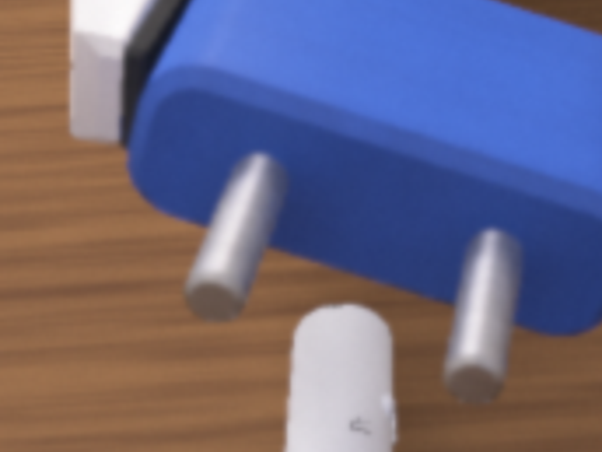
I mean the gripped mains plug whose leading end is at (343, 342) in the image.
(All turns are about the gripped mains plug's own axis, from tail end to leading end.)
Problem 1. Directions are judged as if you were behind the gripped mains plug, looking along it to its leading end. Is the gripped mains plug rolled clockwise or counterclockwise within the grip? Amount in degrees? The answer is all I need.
10° counterclockwise

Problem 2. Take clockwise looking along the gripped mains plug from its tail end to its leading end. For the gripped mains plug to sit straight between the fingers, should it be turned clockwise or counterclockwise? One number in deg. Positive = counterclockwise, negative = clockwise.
-10

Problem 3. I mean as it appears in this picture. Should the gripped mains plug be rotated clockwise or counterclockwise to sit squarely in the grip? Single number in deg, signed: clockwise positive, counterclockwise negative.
-10
